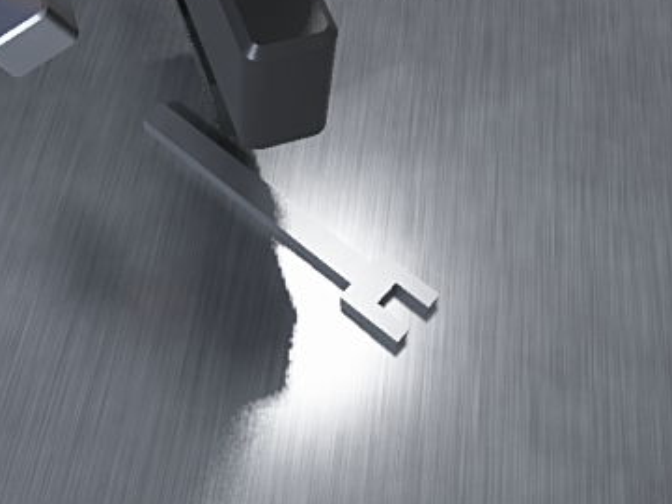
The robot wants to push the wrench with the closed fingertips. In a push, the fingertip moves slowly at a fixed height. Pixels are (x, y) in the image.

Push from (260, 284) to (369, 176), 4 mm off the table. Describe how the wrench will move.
It slides, and turns counterclockwise by about 35° (seen from above).
